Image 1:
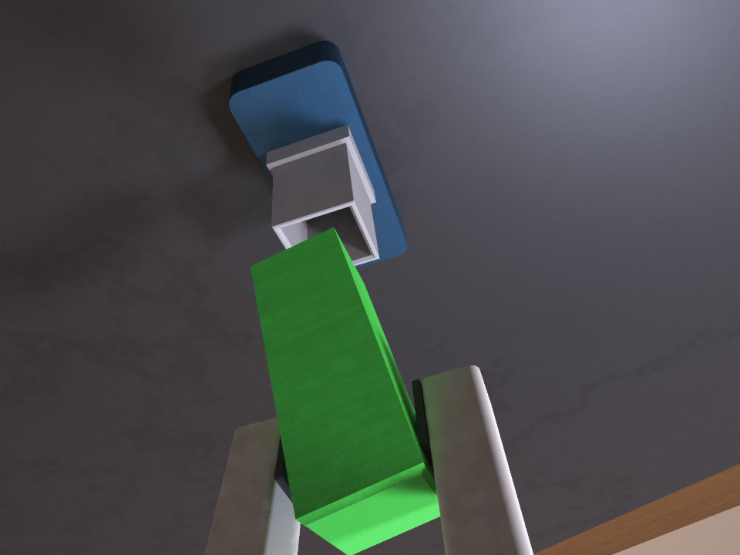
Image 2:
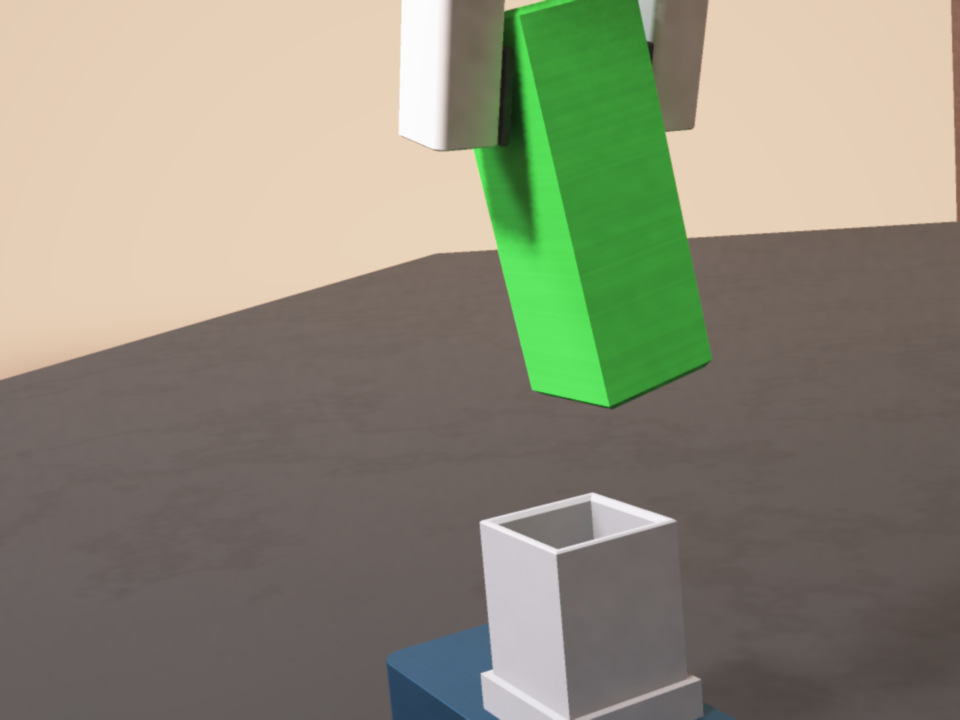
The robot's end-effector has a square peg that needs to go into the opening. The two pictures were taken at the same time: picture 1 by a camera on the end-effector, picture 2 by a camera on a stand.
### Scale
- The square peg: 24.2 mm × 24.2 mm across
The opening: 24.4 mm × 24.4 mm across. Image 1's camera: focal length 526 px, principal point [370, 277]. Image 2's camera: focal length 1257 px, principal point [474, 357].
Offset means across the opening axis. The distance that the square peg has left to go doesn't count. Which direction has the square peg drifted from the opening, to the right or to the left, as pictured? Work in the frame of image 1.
It has drifted to the left.
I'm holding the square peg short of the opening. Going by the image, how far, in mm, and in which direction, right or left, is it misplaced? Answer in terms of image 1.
6.1 mm, left
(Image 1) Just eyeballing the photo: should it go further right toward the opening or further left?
It should go further right.
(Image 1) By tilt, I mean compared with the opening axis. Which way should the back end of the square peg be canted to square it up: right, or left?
It should be canted left.
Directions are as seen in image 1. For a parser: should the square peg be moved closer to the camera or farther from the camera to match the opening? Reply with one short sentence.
It should be moved farther from the camera.
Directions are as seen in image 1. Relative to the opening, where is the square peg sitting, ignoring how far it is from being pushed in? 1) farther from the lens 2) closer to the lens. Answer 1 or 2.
2
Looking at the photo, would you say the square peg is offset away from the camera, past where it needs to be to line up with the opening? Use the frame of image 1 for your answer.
No
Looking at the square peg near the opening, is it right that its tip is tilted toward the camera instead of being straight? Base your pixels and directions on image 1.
No
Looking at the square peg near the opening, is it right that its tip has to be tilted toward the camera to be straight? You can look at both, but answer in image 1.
Yes
